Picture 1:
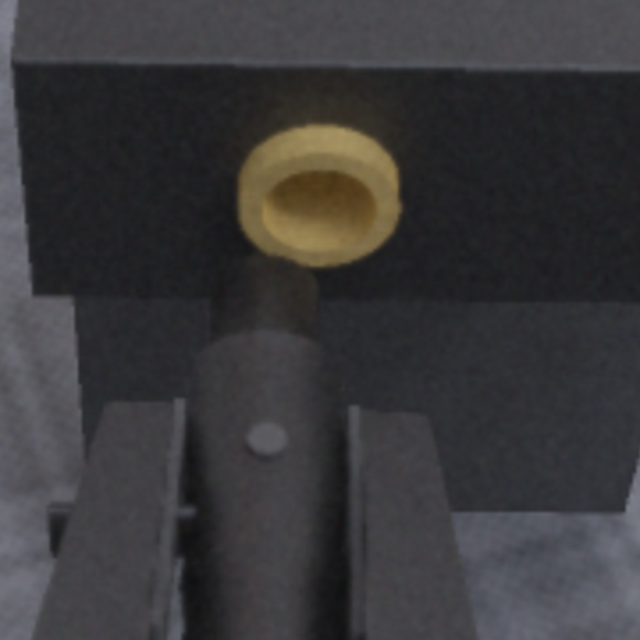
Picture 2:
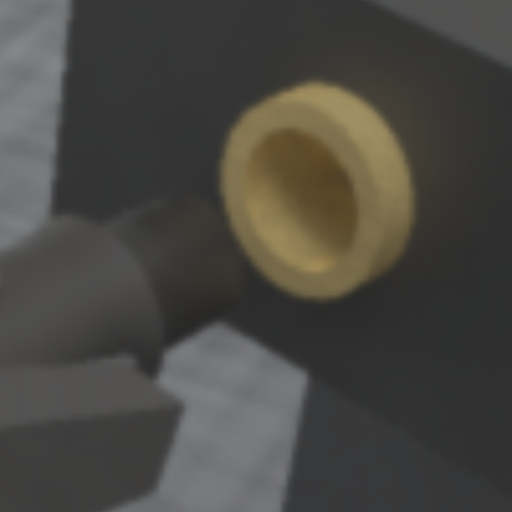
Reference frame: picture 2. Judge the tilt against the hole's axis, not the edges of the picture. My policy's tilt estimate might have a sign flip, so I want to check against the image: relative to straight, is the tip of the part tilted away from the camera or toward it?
The tip is tilted toward the camera.

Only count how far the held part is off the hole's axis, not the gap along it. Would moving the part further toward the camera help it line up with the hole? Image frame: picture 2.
Yes

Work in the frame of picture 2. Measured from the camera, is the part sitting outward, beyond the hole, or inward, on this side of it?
Outward
